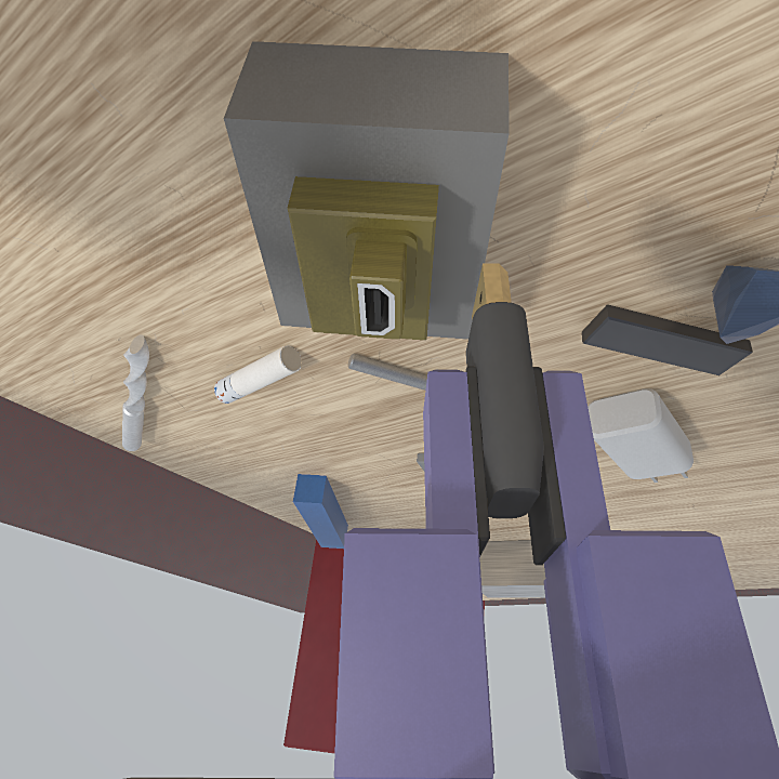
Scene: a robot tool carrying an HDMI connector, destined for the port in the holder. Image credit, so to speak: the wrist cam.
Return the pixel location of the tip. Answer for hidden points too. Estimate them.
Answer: [489, 290]
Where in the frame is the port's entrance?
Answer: [377, 311]
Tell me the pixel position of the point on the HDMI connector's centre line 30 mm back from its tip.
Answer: [505, 447]
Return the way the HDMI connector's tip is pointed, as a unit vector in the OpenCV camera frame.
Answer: [0.01, -0.86, 0.51]
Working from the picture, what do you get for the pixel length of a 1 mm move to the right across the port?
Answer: 4.8
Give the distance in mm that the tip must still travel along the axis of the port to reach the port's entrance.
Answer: 7.0 mm
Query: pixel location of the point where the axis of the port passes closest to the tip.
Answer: [373, 338]
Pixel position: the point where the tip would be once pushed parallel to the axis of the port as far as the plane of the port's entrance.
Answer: [490, 260]
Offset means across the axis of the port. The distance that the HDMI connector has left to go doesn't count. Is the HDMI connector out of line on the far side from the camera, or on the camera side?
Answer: On the camera side, 17.3 mm.
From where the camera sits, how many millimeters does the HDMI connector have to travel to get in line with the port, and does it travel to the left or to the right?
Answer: 20.9 mm, to the left
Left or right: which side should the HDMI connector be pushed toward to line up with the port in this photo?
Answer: left
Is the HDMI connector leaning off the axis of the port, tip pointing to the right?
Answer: No
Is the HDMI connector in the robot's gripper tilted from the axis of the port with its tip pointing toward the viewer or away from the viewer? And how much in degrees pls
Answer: 0°
